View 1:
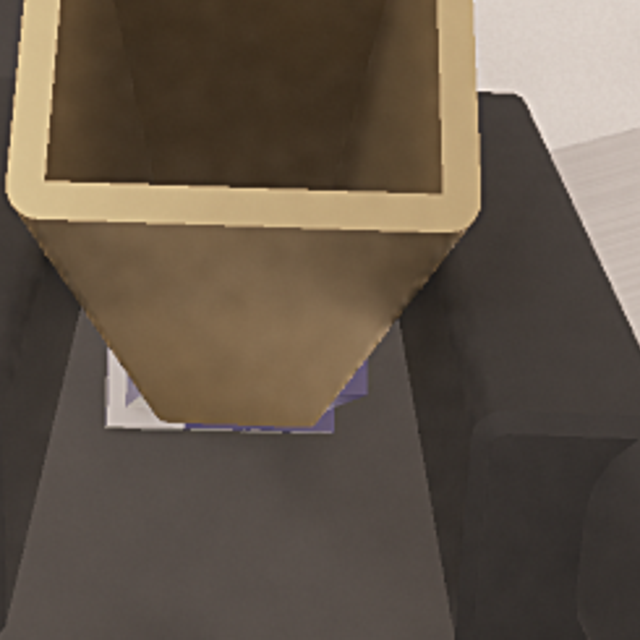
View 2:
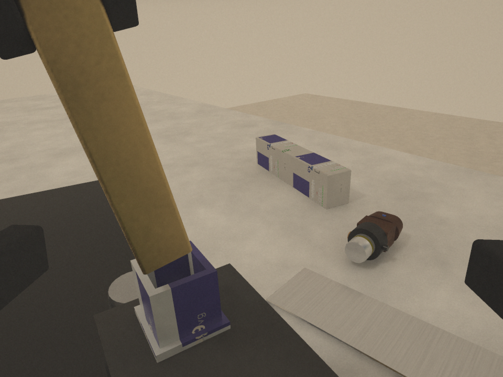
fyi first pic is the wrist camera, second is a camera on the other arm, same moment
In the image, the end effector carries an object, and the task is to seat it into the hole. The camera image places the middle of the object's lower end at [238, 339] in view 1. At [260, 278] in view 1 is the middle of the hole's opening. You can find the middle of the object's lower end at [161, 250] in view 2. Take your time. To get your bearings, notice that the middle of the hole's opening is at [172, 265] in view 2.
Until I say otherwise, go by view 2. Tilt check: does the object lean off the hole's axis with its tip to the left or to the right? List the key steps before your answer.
Tip at [161, 250]
50 mm back along its center line: [90, 81]
If it were straight, that would be at [130, 73]
The difference has a component of 39.8 px to the left
At about 4.53 px/mm, that's 39.8 / 4.53 = 8.8 mm
Its rear end leans asin(8.8 / 50) = 10° that way, so its tip points to the right
Final answer: Right
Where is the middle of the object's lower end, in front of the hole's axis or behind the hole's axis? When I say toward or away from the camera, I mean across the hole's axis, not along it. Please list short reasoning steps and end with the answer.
View 2: tip at [161, 250], hole at [172, 265]
View 1: tip at [238, 339], hole at [260, 278]
Let g be the gap along the axis, d the offset away from view 2's camera, and s the offset to the right in view 2
s ≈ -2.5 mm
In view 2 it looks 5.0 mm out along the axis: 0.83 g + 0.56 d + 0.01 s = 5.0
In view 1 it looks -5.0 mm out along the axis: 0.26 g + 0.79 d + 0.55 s = -5.0
Solving: g = 11.8 mm, d = -8.5 mm
Final answer: In front
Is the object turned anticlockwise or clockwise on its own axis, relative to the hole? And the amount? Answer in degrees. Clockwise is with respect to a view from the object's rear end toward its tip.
1 degree clockwise
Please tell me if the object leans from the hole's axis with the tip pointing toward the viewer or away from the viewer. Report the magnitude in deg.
3 degrees away
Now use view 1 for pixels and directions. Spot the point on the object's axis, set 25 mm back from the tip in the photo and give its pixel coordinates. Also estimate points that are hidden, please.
[239, 296]
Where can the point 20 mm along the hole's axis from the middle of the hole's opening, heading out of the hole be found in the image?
[304, 239]
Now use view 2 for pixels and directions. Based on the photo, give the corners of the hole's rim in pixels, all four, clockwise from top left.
[139, 261], [186, 245], [206, 269], [155, 288]
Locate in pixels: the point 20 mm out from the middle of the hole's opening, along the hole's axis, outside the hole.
[163, 212]
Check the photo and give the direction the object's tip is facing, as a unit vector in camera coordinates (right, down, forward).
[0.20, 0.84, 0.50]
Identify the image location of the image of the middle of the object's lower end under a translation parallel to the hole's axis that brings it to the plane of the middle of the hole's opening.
[167, 282]
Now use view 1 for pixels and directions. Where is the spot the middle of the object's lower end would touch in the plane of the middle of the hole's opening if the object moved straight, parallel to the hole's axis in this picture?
[216, 355]
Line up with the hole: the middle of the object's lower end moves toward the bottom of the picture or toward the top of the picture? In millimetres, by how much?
7.7 mm up
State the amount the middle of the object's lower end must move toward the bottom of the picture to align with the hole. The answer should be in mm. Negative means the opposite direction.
-7.7
